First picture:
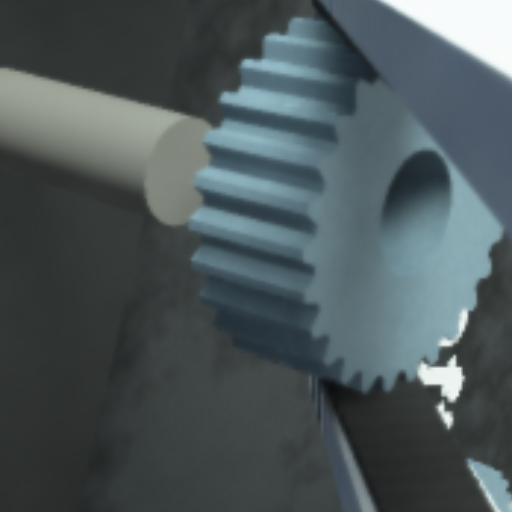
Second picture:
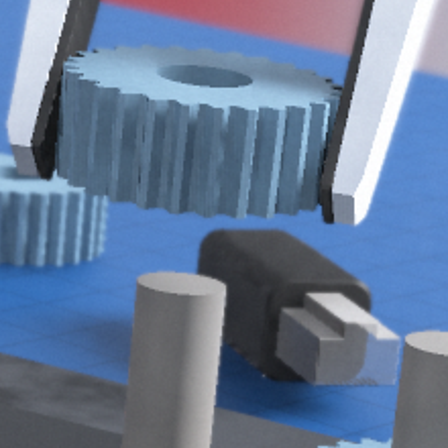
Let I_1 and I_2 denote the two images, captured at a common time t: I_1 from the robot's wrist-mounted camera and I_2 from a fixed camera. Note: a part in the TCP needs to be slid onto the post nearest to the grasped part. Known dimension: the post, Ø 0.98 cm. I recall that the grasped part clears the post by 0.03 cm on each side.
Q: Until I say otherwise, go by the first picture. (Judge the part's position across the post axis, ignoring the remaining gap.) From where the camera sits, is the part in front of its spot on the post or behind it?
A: behind

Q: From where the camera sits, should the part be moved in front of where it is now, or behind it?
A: in front

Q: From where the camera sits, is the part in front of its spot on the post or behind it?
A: behind

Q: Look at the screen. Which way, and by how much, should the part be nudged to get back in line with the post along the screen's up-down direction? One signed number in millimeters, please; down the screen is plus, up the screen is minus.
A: +1.7 mm

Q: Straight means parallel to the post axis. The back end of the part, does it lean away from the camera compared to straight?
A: Yes

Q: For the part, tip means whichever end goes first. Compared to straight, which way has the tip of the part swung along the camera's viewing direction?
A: Toward the camera

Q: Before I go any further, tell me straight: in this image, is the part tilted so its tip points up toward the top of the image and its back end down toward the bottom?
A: No
